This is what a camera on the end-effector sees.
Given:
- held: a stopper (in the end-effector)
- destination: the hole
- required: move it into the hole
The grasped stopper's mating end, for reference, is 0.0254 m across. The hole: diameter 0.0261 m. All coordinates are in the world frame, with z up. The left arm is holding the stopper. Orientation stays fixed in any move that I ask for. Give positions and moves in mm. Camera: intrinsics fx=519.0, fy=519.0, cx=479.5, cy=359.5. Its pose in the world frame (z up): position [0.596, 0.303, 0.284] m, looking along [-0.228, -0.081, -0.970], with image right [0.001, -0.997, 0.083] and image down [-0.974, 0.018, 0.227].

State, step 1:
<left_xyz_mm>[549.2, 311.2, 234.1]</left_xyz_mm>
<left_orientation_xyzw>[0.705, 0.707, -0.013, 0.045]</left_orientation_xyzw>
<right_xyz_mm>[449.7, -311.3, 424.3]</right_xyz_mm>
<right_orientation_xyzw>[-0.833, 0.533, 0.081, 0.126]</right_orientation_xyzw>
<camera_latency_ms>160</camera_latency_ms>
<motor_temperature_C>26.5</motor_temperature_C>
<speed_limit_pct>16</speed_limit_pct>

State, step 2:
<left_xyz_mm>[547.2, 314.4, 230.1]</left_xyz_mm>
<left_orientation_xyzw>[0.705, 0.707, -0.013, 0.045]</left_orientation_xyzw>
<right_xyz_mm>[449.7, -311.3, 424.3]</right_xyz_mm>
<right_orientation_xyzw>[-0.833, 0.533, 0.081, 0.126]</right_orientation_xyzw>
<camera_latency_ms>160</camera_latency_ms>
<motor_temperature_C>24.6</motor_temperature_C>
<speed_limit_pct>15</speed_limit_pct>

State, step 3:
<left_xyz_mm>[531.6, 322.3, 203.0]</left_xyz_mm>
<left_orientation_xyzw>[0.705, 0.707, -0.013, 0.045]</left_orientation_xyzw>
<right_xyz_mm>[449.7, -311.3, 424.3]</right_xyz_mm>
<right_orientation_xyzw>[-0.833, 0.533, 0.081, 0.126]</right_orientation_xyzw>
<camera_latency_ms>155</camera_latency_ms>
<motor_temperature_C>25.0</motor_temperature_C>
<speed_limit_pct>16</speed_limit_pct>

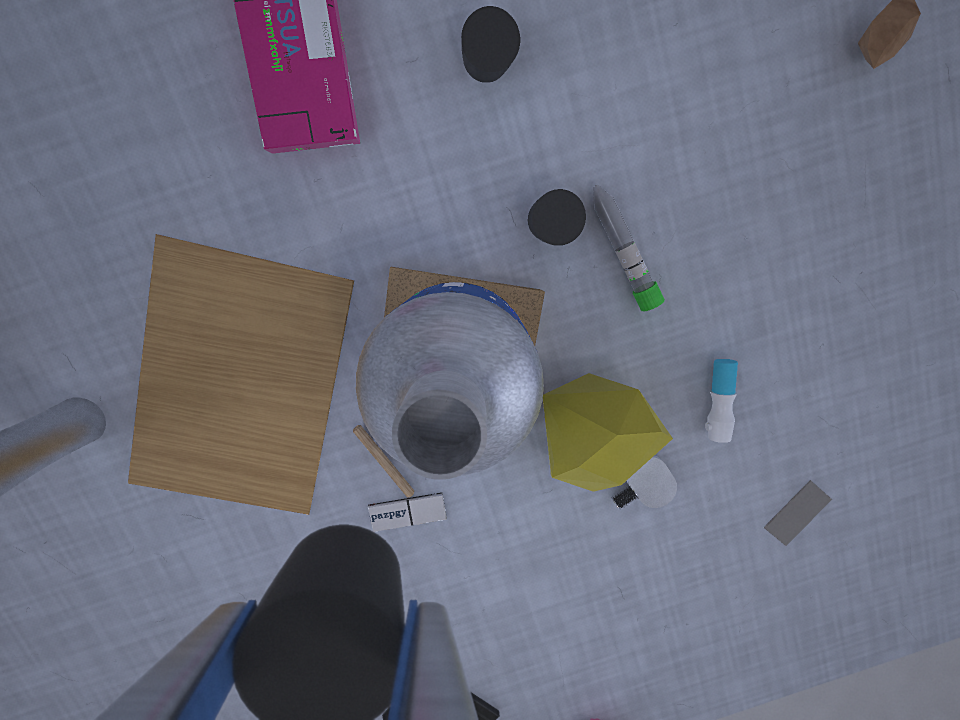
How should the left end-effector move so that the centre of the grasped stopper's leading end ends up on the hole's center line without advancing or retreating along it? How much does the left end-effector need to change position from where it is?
[8.0, -15.1, 1.1]

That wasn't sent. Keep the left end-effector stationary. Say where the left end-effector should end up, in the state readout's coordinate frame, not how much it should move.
[531.6, 322.3, 203.0]
